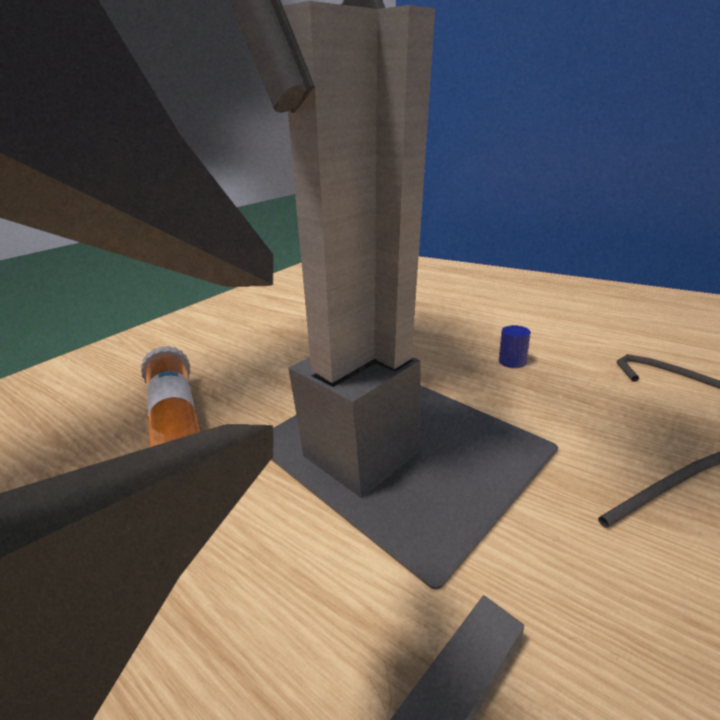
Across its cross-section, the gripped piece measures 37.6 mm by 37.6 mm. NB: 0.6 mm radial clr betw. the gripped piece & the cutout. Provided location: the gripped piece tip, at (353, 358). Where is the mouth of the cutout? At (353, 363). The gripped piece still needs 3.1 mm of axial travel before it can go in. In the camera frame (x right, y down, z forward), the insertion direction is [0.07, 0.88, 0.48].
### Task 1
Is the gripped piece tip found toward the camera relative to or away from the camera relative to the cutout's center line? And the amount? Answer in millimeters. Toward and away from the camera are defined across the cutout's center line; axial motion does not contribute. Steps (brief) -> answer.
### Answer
Lower end at (353, 358), cutout at (353, 363)
Gap along the axis ≈ 3.1 mm
Pushed straight in, it lands at (353, 364)
Its miss has a component of 0.4 px toward the camera
Scale that way ≈ 1.08 px/mm
Offset = 0.4 / 1.08 = 0.4 mm
So: toward, 0.4 mm

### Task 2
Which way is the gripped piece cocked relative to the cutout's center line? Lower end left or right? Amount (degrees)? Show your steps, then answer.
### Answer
Lower end at (353, 358)
50 mm back along its center line: (350, 250)
If it were straight, that would be at (343, 248)
The difference has a component of 6.7 px right
At about 2.56 px/mm, that's 6.7 / 2.56 = 2.6 mm
Its top leans asin(2.6 / 50) = 3° that way, so its lower end points left
So: left, 3°

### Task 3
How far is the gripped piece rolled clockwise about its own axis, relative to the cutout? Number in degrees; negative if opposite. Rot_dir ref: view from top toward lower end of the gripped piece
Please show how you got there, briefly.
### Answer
Across its lower end, its midline runs from (321, 376) to (381, 342)
Matched to the cutout, that would run from (321, 375) to (381, 342)
So it's rolled about 0°
So: 0

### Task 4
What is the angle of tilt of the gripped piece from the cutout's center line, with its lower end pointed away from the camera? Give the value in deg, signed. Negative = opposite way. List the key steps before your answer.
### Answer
Lower end at (353, 358)
50 mm back along its center line: (350, 250)
If it were straight, that would be at (343, 248)
The difference has a component of 2.8 px toward the camera
At about 0.65 px/mm, that's 2.8 / 0.65 = 4.3 mm
Its top leans asin(4.3 / 50) = 5° that way, so its lower end points away from the camera
So: 5

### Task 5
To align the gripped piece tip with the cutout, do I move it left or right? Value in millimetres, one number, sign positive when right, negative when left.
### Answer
0.2

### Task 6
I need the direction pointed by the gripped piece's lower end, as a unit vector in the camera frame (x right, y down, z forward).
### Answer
[0.01, 0.84, 0.55]

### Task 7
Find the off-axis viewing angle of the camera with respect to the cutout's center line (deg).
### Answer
61°
